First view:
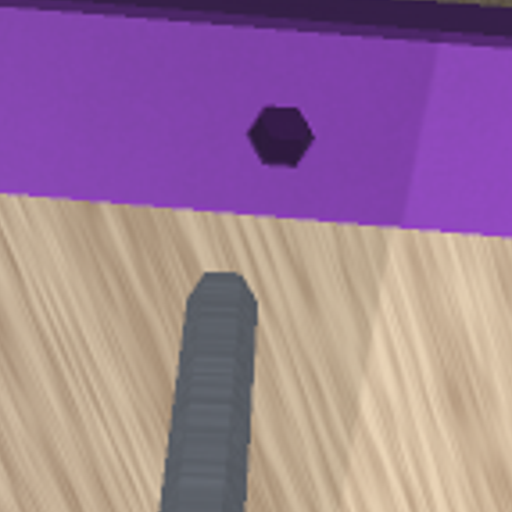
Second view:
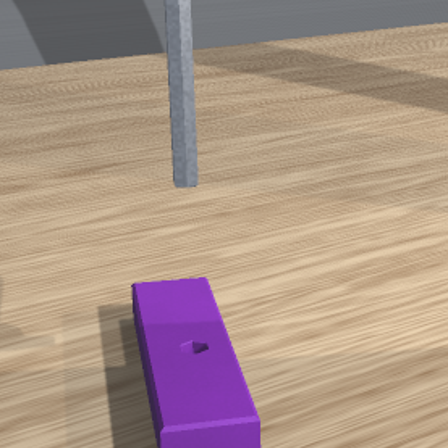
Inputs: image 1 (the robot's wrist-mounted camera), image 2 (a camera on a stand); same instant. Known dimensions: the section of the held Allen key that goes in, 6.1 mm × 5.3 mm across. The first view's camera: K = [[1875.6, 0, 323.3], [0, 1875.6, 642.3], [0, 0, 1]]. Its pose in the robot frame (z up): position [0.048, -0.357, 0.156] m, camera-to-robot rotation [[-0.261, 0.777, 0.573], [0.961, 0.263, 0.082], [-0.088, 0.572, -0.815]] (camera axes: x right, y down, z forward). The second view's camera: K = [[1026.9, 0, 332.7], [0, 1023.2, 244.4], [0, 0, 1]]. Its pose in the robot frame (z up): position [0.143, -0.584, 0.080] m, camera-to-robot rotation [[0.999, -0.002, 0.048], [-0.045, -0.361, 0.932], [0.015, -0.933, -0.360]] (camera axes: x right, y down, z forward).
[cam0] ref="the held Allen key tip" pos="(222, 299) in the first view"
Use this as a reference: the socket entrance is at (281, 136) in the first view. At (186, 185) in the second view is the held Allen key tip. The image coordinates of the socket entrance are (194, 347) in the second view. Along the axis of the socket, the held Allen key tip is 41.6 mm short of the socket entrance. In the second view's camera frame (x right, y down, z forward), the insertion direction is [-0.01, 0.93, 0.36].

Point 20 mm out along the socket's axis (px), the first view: (259, 209)
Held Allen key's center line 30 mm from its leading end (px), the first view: (205, 475)
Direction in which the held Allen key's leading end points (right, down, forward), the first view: [0.00, -0.58, 0.81]
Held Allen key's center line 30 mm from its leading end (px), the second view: (179, 52)
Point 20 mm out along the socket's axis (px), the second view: (191, 271)
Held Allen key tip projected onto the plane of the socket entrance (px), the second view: (192, 348)
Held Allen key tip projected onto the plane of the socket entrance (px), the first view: (275, 130)

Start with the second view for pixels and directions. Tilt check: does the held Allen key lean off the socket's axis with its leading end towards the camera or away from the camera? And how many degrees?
Towards, 5°

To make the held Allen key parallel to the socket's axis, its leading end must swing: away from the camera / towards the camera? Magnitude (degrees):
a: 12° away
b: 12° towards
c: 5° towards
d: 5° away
d

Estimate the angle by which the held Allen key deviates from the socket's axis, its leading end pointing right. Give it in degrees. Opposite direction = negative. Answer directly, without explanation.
0
